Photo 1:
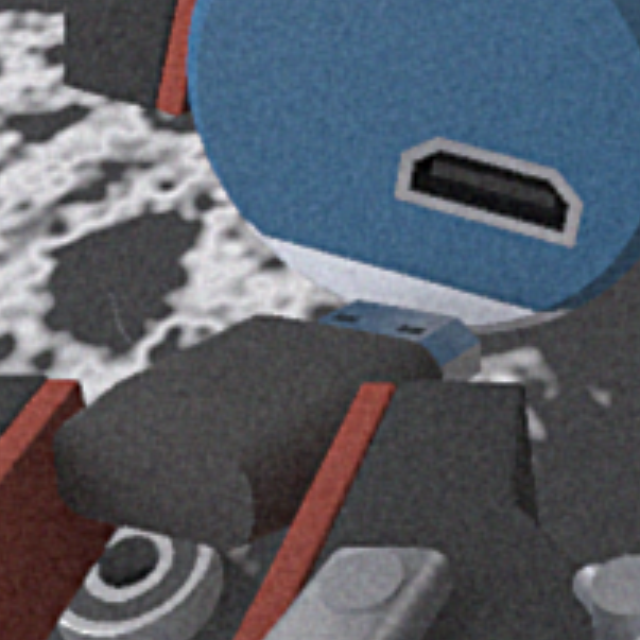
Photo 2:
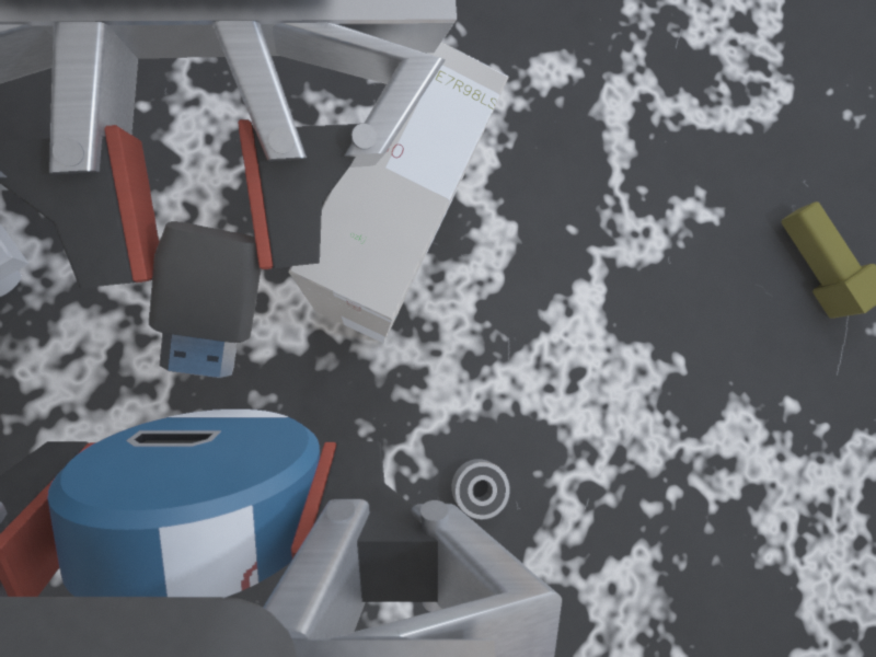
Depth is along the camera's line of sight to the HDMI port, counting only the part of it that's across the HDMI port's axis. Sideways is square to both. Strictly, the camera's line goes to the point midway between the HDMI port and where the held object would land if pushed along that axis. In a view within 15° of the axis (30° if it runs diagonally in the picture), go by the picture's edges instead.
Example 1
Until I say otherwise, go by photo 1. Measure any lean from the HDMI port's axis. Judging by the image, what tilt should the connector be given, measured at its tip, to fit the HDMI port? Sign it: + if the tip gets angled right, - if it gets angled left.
-16.0°

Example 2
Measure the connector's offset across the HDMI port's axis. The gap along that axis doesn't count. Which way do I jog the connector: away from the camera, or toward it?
toward

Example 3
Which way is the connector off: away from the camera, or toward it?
away

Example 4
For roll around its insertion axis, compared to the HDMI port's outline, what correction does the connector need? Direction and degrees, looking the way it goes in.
Clockwise 14.0°

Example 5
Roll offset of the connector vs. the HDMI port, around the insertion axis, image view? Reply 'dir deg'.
ccw 14.0

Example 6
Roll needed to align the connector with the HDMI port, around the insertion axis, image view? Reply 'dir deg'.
cw 14.0
